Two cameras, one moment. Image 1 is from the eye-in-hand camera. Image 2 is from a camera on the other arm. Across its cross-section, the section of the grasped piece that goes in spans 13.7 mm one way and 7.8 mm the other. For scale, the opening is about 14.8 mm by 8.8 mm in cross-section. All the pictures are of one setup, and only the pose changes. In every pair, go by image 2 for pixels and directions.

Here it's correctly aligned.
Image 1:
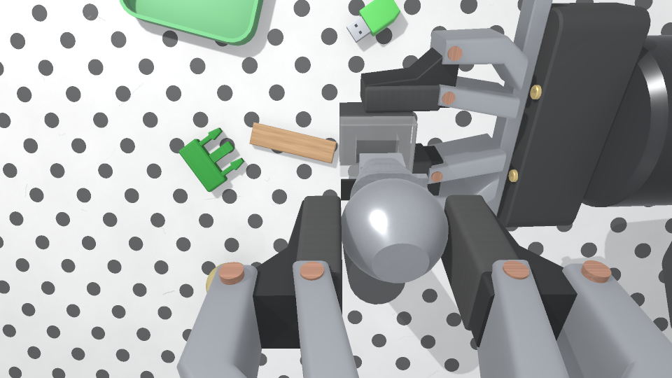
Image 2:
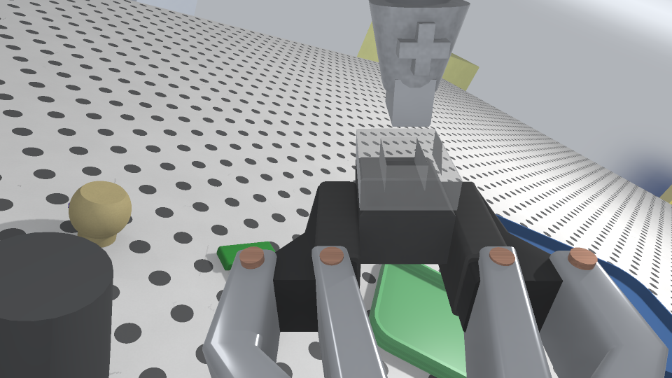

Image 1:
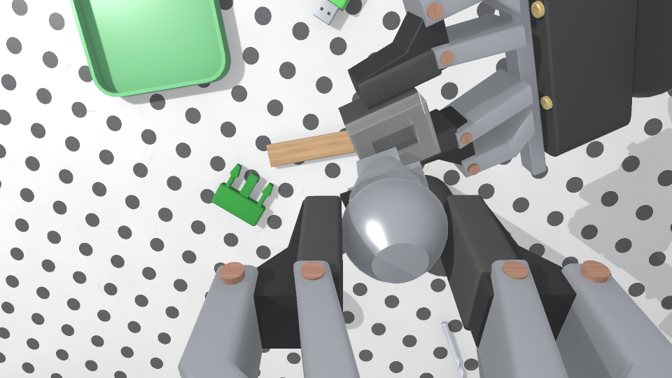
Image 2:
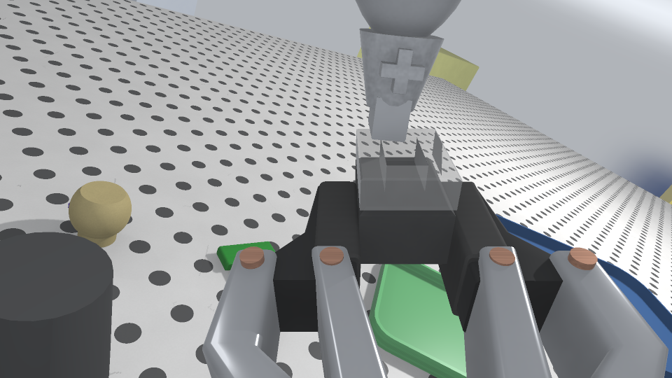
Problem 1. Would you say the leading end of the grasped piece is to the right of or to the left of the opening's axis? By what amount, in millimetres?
4 mm left
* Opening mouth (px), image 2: [402, 150]
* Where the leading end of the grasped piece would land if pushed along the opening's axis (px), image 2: [384, 137]
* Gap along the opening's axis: 1 mm

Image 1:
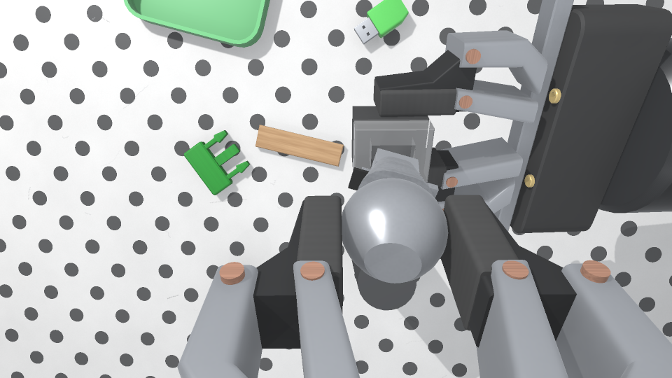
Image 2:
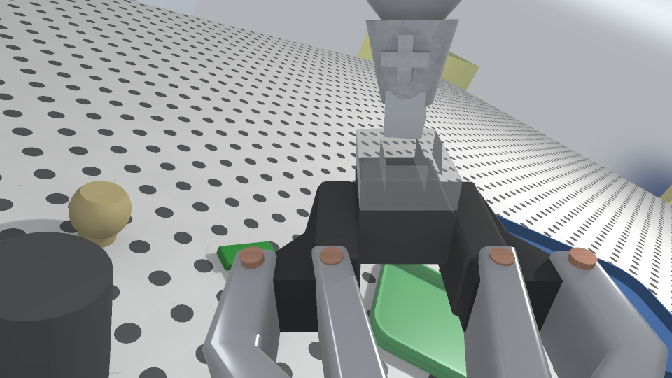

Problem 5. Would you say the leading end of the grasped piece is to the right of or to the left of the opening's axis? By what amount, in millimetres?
0 mm
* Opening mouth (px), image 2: [402, 150]
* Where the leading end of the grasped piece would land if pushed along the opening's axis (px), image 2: [403, 149]
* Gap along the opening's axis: 5 mm

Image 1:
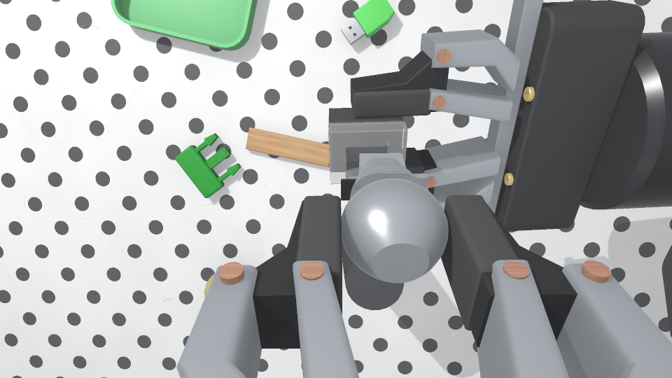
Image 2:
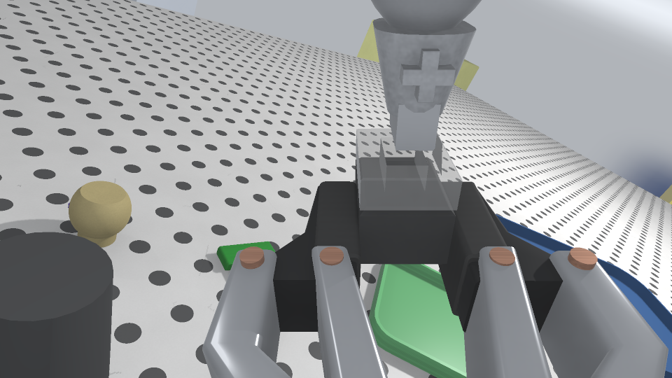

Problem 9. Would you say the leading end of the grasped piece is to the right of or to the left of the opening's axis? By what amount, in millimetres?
1 mm right
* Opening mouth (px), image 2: [402, 150]
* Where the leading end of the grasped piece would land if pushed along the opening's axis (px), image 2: [408, 157]
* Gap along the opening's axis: 5 mm

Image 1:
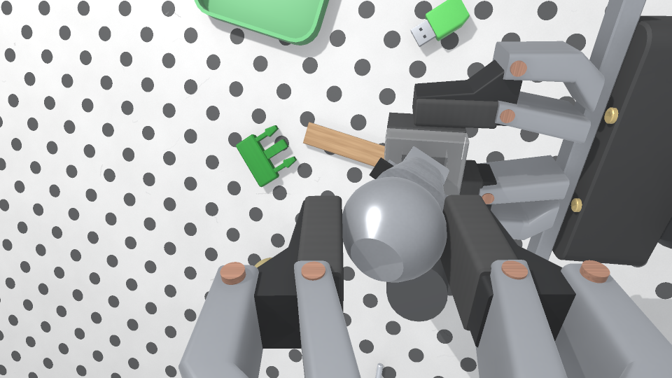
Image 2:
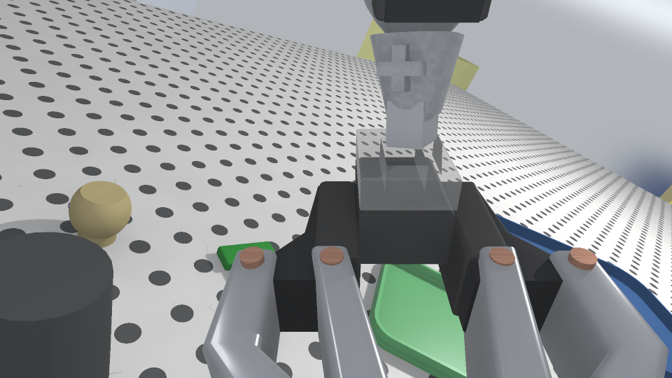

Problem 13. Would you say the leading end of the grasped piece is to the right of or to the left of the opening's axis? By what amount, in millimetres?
2 mm right
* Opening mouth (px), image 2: [402, 150]
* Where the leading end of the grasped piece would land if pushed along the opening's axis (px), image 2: [411, 151]
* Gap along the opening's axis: 2 mm

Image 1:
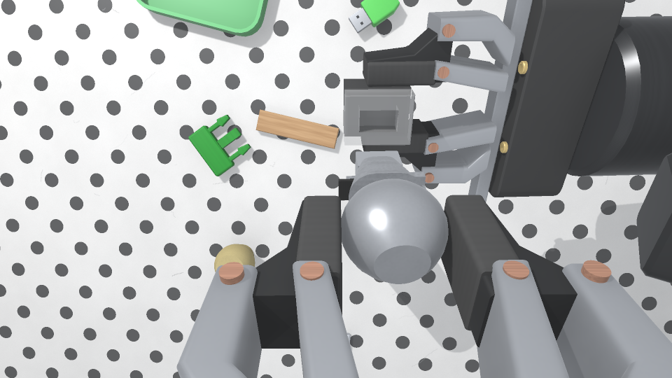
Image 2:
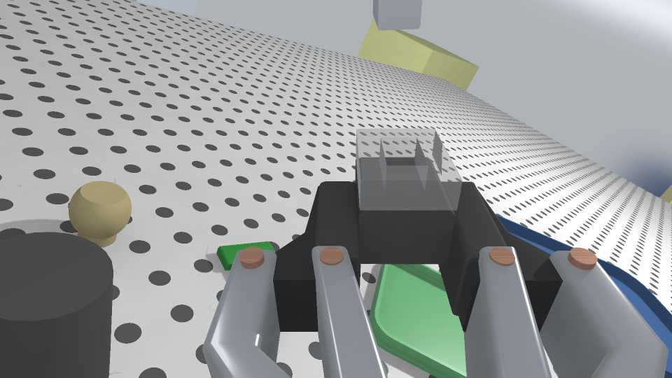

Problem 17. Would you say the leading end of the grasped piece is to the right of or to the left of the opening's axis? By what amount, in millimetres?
4 mm left
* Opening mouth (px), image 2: [402, 150]
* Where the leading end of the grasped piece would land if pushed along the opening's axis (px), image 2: [386, 144]
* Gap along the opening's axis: 27 mm
